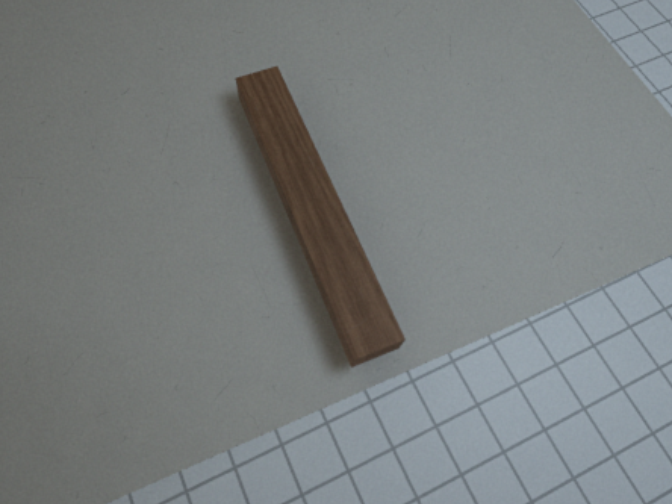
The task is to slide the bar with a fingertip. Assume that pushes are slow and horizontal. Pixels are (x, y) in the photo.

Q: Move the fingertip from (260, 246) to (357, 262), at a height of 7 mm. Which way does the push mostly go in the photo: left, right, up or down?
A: right

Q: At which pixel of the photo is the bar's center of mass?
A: (311, 203)

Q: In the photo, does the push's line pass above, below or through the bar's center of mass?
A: Below it

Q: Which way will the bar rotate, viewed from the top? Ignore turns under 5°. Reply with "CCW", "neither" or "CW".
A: CCW
